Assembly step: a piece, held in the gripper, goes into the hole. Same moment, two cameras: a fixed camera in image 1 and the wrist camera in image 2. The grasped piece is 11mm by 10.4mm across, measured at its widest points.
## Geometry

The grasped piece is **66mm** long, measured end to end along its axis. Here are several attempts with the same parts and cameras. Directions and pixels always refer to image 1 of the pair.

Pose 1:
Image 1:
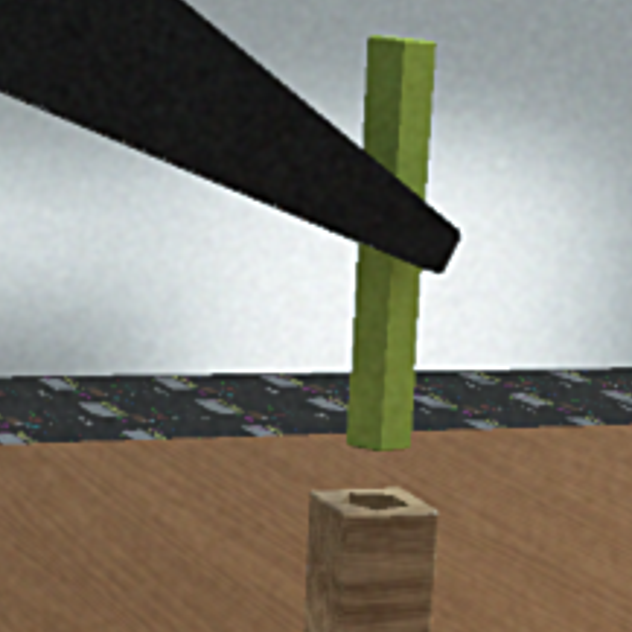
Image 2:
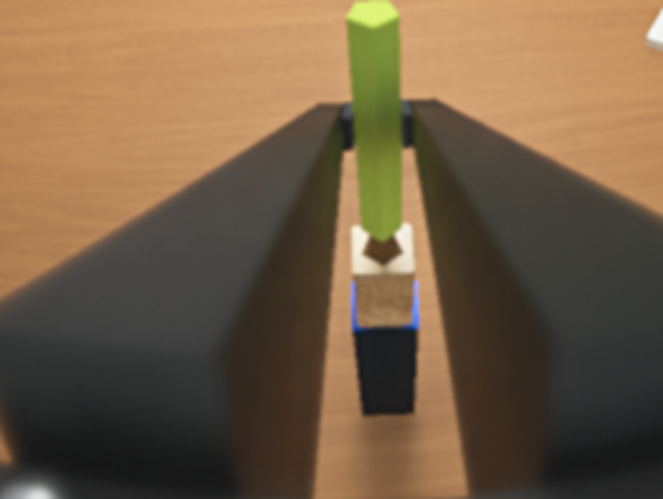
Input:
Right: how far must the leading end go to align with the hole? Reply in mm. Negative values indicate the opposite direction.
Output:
0.0

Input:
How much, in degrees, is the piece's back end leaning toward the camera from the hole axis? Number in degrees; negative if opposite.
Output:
0

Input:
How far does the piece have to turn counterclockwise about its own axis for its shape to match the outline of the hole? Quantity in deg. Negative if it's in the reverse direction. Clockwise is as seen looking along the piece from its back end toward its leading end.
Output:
0

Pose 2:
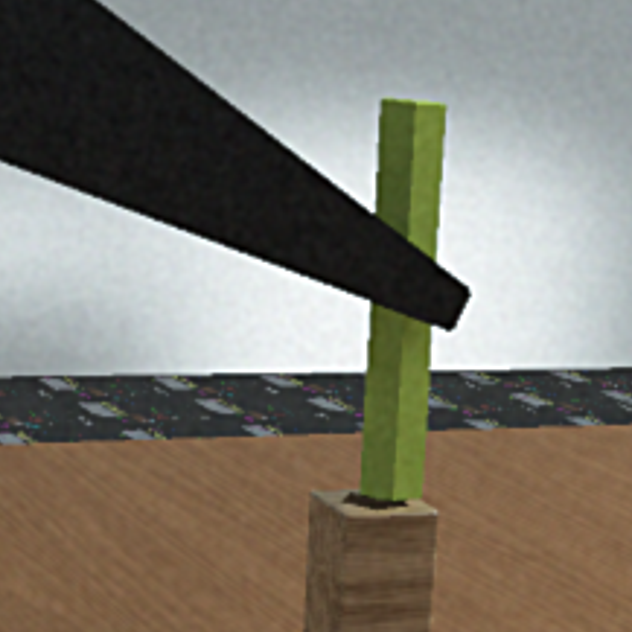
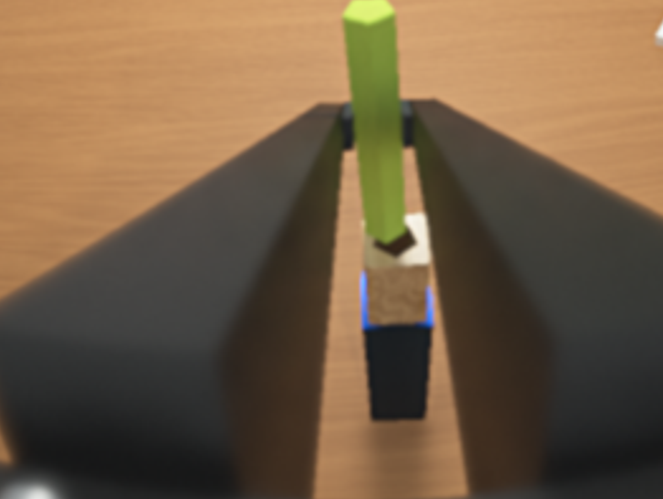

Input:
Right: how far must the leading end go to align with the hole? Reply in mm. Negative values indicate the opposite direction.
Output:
-2.7

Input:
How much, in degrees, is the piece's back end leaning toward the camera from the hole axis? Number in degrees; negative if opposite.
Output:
-2

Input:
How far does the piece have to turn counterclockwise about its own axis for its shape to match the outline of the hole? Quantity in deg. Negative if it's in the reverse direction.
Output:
0

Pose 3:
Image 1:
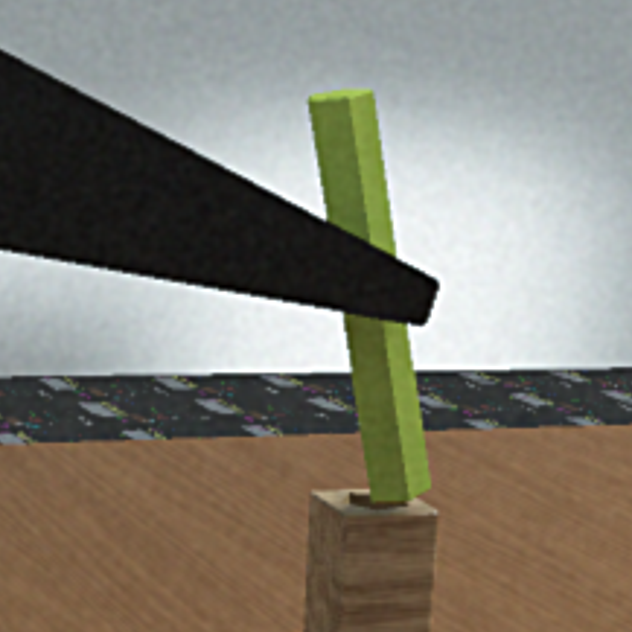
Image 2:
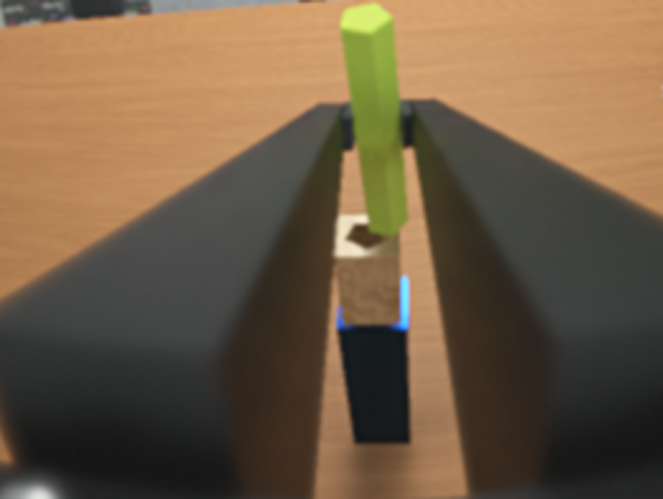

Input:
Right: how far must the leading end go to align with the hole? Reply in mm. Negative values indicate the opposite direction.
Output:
-4.1

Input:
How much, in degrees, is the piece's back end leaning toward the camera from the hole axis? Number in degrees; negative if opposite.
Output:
4

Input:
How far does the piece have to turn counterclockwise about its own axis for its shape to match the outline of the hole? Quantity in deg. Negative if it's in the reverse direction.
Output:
-14

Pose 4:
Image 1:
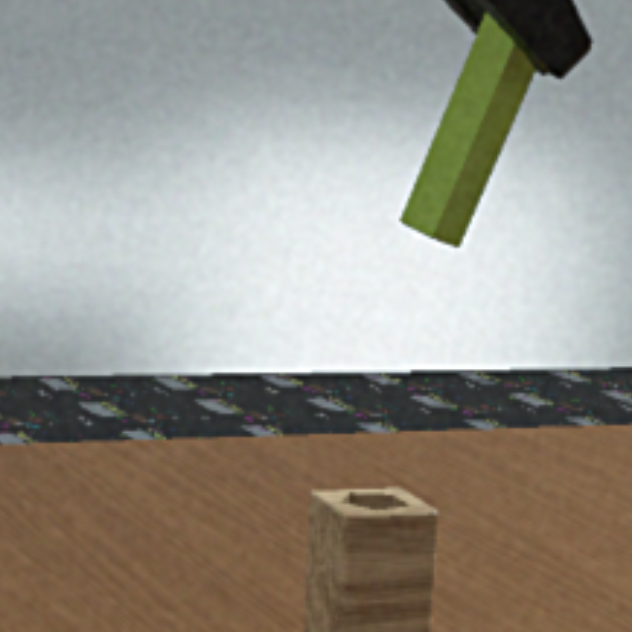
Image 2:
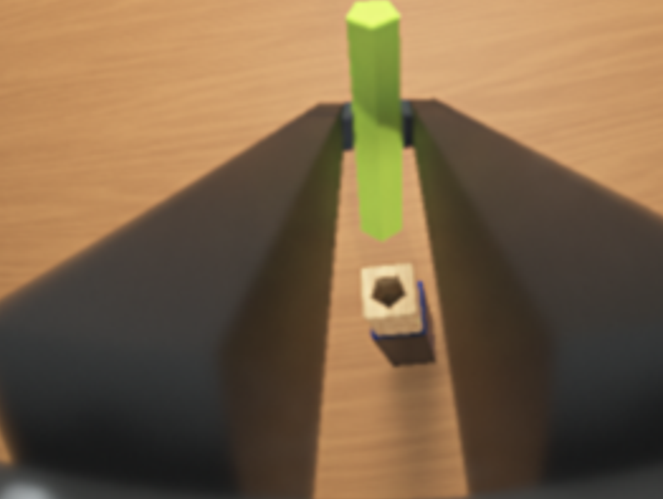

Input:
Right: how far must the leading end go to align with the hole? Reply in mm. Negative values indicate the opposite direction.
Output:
-6.3

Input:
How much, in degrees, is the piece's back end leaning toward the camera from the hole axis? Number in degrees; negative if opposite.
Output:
-1

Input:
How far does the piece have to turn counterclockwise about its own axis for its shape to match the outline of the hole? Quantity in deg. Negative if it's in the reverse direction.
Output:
0
